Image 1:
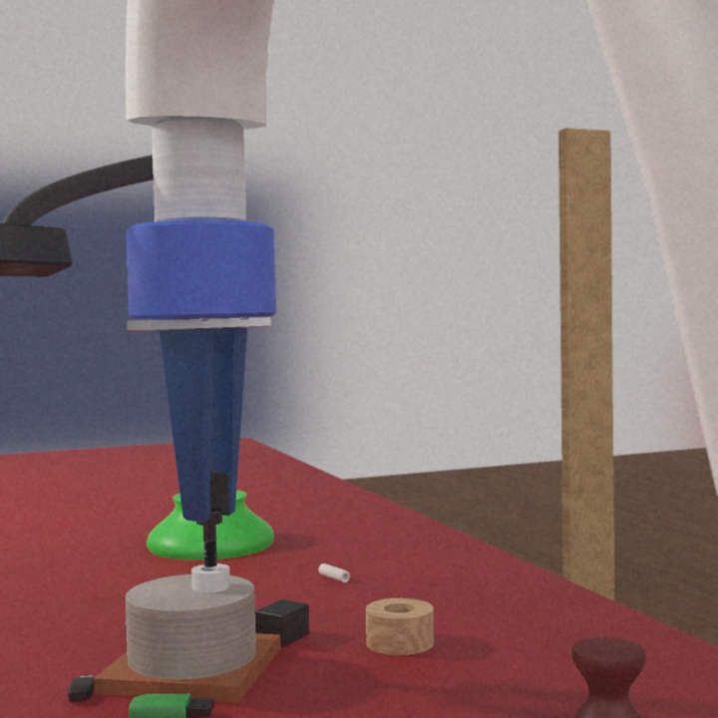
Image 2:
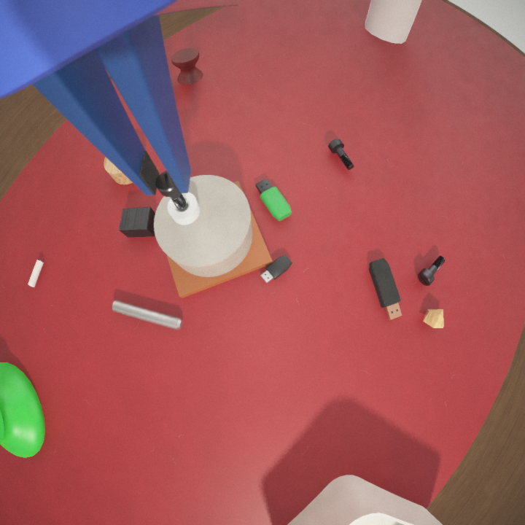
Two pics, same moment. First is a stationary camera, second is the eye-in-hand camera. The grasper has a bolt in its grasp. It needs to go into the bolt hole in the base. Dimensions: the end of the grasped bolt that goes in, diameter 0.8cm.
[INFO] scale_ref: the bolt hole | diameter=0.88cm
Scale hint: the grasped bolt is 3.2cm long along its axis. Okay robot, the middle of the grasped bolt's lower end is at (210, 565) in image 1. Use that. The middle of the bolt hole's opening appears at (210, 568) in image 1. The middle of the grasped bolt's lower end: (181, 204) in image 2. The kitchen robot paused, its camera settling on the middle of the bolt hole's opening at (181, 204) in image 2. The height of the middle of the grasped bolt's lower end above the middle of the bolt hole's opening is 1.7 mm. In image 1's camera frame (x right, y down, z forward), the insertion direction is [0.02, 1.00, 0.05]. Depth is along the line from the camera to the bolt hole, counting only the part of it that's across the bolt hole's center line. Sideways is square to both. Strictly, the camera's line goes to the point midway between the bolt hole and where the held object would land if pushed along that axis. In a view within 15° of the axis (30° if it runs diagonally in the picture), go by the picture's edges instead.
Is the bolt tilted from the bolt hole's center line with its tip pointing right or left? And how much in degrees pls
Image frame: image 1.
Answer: 0°
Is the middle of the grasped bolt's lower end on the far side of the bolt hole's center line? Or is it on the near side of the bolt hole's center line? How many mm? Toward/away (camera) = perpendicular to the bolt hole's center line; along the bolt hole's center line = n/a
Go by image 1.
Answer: Far side, 0.2 mm
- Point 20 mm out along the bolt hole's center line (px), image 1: (209, 534)
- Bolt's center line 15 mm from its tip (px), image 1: (209, 539)
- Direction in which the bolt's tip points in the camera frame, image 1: [0.02, 1.00, 0.05]
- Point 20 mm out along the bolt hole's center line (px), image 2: (173, 191)
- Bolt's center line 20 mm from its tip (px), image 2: (172, 190)
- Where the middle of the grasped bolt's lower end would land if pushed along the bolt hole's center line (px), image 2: (181, 205)
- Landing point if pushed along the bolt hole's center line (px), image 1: (210, 568)
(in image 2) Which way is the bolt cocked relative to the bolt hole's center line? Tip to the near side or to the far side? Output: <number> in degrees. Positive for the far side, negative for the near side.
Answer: 0
